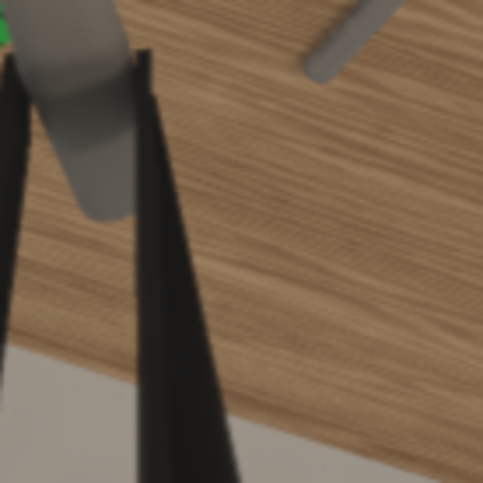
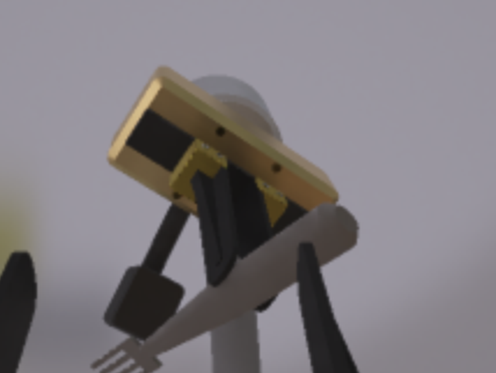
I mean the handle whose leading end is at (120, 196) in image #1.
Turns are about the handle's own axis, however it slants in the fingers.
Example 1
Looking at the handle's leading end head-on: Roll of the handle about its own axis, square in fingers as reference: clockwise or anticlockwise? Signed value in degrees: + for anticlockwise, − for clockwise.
-15.2
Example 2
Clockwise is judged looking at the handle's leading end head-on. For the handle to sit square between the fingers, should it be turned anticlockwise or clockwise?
Anticlockwise
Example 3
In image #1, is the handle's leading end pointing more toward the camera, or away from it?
Away
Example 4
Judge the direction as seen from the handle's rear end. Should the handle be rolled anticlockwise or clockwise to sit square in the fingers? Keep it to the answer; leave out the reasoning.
Clockwise
